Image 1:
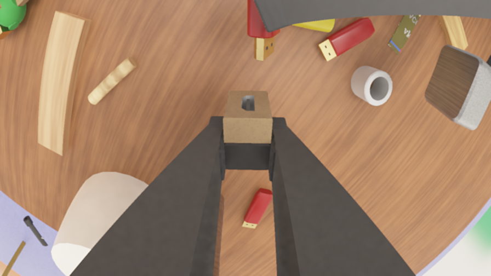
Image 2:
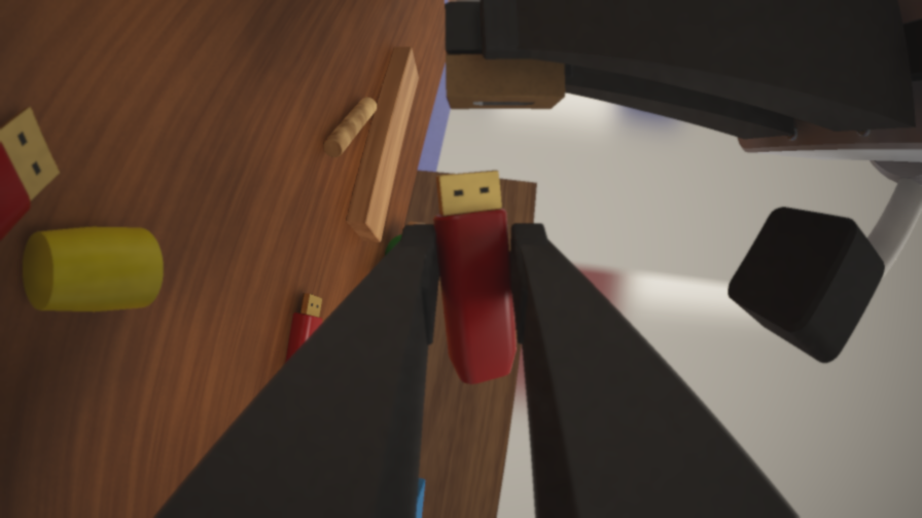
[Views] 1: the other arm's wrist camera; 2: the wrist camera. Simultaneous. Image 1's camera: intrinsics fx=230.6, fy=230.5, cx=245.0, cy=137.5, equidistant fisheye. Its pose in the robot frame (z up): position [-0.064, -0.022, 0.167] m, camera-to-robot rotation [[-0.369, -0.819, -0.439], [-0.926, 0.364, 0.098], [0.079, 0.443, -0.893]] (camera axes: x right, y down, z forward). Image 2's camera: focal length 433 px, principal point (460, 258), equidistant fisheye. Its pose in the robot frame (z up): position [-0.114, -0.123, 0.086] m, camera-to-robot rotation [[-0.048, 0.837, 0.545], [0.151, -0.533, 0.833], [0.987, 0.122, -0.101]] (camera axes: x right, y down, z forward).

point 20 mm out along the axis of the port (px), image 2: (504, 186)
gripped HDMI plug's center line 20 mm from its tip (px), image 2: (474, 259)
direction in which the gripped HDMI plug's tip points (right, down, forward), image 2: [-0.10, -0.98, -0.19]
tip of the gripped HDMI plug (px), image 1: (263, 55)
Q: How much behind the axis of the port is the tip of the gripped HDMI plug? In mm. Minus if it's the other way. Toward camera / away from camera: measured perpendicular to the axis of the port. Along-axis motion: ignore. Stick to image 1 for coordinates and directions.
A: +9.3
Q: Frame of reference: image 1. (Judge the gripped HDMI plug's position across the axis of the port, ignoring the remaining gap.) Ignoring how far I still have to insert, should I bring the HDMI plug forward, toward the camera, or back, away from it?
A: I should bring it forward.
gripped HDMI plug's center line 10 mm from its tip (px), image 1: (264, 31)
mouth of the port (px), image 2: (503, 103)
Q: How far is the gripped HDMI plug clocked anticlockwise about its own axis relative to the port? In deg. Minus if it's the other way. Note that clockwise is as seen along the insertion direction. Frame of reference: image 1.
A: -22
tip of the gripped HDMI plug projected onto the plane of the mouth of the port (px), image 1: (262, 94)
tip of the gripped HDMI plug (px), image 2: (466, 172)
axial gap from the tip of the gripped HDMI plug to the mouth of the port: 16.7 mm
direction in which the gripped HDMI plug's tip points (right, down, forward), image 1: [0.00, 0.79, 0.61]
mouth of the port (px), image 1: (248, 102)
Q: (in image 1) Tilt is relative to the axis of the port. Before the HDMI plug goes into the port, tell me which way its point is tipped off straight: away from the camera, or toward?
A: Away
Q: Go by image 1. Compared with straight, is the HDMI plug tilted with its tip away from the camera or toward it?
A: It's tilted with its tip away from the camera.
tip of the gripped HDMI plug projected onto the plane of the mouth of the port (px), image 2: (464, 99)
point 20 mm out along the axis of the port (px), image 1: (248, 52)
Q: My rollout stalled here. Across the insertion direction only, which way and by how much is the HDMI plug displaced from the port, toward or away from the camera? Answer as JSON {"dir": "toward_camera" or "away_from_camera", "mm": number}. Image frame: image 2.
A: {"dir": "toward_camera", "mm": 6.2}
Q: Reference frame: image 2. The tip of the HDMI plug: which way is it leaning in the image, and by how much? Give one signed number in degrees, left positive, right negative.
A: 5°
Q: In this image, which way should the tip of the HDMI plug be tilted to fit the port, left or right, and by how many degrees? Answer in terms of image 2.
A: Right, 5 degrees
